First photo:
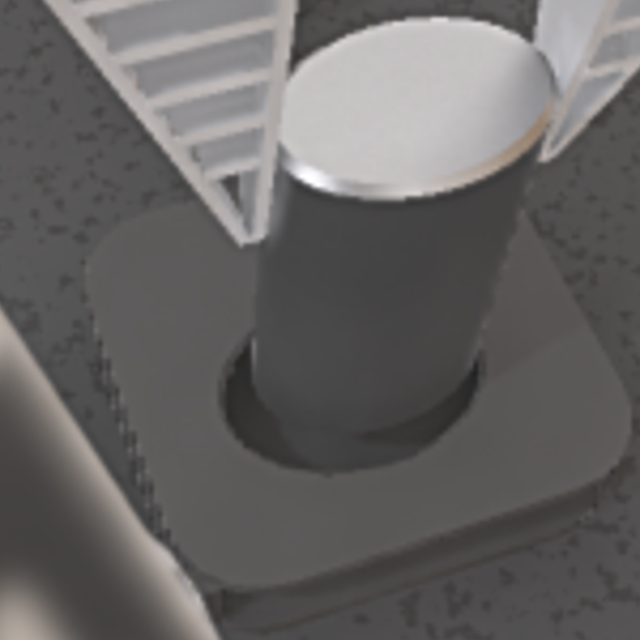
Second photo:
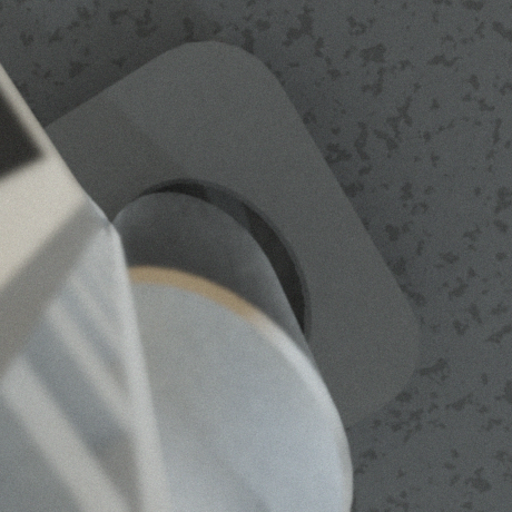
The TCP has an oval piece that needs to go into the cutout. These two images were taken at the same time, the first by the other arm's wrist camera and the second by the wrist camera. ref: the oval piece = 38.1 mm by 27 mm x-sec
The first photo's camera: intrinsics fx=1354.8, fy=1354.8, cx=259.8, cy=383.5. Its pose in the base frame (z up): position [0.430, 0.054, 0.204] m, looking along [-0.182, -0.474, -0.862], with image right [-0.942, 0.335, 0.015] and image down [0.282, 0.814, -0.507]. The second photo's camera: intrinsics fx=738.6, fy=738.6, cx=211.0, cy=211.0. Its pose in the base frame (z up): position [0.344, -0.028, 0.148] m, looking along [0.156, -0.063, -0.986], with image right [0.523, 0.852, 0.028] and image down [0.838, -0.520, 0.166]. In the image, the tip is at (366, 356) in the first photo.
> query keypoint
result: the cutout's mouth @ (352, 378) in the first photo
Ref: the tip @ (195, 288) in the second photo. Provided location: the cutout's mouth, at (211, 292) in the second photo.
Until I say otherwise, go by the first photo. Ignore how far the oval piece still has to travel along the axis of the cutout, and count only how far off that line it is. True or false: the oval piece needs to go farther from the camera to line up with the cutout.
False
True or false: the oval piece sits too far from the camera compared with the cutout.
True
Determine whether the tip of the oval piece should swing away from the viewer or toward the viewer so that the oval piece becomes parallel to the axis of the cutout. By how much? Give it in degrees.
0 degrees
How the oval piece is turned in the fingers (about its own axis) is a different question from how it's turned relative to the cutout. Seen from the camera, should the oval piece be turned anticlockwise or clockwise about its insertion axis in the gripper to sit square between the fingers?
Clockwise
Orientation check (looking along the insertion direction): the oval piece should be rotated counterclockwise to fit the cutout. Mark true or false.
False
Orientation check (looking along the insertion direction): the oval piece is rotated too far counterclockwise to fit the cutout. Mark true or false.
True
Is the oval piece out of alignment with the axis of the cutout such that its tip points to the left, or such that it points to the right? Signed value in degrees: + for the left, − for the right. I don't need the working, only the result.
1
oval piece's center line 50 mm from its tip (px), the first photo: (404, 147)
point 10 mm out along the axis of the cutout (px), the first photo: (357, 344)
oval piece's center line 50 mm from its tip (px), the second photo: (195, 405)
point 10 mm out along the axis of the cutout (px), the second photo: (213, 308)
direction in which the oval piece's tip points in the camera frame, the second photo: [-0.02, -0.15, 0.99]
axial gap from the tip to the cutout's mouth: 2 mm
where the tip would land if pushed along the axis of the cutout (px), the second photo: (195, 284)
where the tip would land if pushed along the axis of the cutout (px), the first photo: (364, 364)
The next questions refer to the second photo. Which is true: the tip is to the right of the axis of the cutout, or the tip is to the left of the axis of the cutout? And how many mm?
left, 3 mm
